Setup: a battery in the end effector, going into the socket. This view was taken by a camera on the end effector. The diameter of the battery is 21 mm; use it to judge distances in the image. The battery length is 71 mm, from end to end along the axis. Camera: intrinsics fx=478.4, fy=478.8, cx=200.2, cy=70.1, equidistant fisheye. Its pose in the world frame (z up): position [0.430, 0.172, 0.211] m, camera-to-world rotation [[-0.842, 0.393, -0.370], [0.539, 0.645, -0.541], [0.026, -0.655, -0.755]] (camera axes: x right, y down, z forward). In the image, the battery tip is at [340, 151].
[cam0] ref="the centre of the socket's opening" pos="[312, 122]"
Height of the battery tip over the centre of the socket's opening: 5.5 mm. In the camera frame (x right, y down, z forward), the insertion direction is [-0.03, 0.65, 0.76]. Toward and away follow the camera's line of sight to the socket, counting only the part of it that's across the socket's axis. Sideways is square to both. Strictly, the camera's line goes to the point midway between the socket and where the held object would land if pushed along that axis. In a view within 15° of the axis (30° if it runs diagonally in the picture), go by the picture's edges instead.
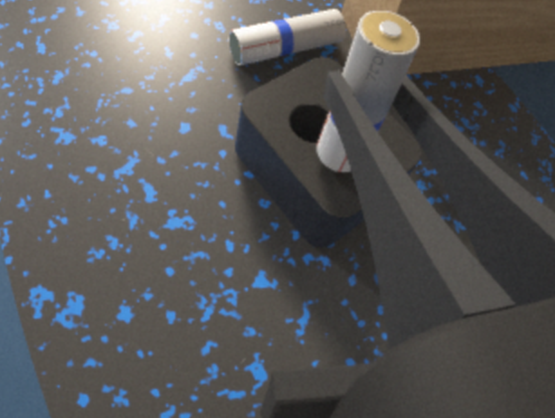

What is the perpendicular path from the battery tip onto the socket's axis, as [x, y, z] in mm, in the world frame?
[-3.1, -20.6, 0.0]
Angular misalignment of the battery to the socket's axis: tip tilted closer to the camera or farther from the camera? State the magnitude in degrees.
1 degree closer
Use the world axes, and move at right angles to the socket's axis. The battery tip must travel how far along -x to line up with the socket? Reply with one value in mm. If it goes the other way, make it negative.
3
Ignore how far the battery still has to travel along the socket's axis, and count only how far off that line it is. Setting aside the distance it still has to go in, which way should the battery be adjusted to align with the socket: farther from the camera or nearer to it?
Farther
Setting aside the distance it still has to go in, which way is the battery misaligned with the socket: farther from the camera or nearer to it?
Nearer
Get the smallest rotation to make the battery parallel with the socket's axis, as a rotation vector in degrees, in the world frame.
[-2, 0, 0]
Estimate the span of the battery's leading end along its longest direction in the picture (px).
48
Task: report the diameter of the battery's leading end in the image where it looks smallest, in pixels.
39
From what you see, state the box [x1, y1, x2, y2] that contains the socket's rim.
[289, 103, 335, 142]
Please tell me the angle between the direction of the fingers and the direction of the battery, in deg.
67
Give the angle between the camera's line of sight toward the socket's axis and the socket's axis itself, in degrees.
37
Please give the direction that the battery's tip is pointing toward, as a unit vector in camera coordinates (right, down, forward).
[-0.01, 0.67, 0.74]
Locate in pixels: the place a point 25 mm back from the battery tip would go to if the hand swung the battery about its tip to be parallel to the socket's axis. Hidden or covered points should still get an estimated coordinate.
[357, 117]
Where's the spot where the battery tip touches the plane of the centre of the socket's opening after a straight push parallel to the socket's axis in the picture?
[337, 158]
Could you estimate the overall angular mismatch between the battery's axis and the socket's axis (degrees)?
2
